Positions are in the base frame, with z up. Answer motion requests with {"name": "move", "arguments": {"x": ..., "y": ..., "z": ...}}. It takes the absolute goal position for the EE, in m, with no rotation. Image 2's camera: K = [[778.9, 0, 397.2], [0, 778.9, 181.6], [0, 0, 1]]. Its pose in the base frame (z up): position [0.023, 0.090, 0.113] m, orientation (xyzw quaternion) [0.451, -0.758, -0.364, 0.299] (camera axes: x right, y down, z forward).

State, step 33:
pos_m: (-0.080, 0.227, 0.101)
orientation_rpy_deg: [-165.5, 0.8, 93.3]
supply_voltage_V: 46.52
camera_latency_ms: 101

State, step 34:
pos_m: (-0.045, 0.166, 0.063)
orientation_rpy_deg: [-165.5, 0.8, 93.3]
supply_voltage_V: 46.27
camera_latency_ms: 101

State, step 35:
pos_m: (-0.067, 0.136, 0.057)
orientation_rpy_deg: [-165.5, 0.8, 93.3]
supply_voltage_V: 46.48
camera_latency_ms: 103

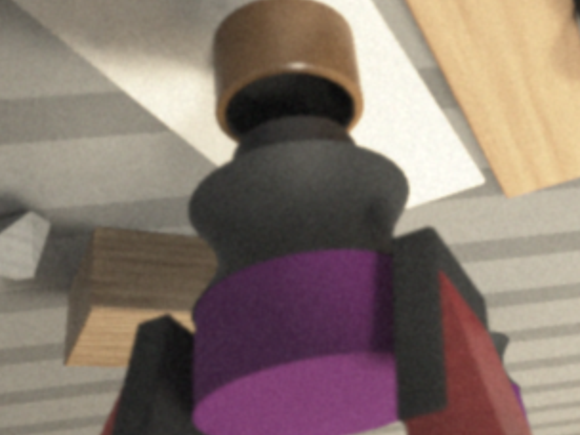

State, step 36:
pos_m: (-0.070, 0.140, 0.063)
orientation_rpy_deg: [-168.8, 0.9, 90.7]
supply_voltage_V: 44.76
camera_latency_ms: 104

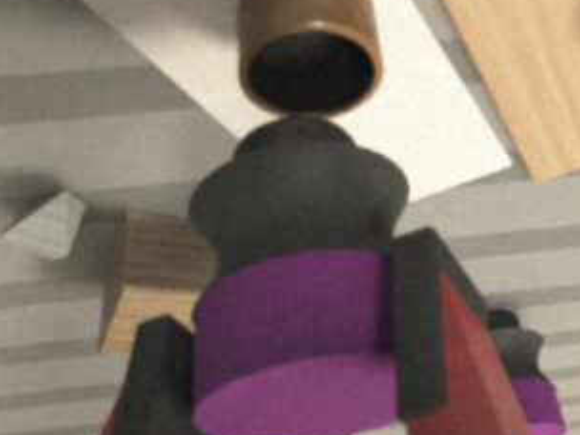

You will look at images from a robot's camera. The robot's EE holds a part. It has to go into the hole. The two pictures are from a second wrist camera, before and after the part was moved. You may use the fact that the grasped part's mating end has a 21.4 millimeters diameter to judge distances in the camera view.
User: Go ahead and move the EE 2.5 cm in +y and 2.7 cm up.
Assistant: {"name": "move", "arguments": {"x": -0.070, "y": 0.165, "z": 0.090}}
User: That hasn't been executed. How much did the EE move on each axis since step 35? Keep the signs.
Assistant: (-0.003, 0.004, 0.006)
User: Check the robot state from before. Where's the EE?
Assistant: (-0.070, 0.140, 0.063)
